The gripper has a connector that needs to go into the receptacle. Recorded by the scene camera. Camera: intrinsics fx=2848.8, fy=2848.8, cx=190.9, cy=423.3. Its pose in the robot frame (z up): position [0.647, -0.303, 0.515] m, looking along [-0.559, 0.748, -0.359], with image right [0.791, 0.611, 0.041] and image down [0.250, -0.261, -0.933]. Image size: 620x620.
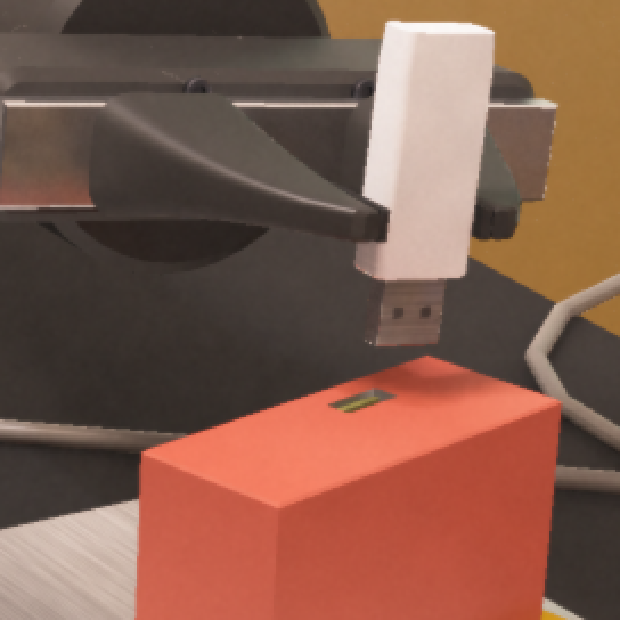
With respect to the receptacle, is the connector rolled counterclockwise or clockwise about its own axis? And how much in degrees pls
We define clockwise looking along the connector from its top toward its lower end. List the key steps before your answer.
Across its lower end, its midline runs from (369, 343) to (431, 340)
Matched to the receptacle, that would run from (377, 346) to (423, 337)
So it's rolled about 20° clockwise
Answer: 20° clockwise

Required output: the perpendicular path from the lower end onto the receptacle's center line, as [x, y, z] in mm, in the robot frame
[-1.0, -9.0, 0.0]

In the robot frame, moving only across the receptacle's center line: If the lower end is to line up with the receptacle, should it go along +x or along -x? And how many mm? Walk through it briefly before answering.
Move right ≈ -5.7 mm, along [0.84, 0.54, 0.00]
Move to the far side ≈ -7.0 mm, along [-0.54, 0.84, 0.00]
x: -5.7 × 0.84 + -7.0 × -0.54 = -1.0 mm
Answer: 1.0 mm -x

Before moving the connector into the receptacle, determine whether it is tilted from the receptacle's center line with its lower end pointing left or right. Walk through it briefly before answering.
Lower end at (400, 342)
50 mm back along its center line: (438, 44)
If it were straight, that would be at (421, 47)
The difference has a component of 17.0 px right
At about 6.25 px/mm, that's 17.0 / 6.25 = 2.7 mm
Its top leans asin(2.7 / 50) = 3° that way, so its lower end points left
Answer: Left

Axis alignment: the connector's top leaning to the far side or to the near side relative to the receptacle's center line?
Far side

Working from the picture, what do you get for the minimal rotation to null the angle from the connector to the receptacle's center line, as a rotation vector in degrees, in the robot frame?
[5, 0, 0]

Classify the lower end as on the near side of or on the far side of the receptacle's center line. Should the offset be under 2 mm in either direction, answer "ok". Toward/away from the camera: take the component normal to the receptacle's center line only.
Far side

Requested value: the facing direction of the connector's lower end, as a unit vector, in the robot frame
[-0.01, -0.09, -1.00]
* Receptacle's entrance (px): (362, 400)
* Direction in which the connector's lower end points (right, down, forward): [-0.10, 0.95, 0.30]
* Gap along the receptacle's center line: 8.2 mm
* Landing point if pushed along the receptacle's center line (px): (397, 388)
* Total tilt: 5°
